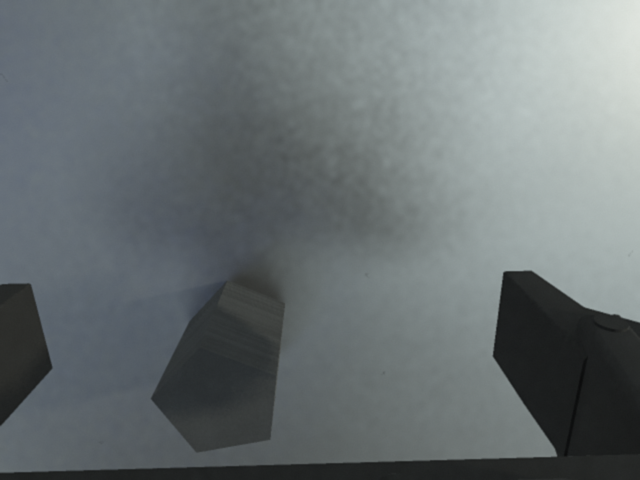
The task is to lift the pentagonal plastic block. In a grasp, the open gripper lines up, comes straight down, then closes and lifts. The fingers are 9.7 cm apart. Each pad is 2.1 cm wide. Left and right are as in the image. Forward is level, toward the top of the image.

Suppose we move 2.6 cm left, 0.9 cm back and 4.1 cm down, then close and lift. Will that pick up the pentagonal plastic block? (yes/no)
no
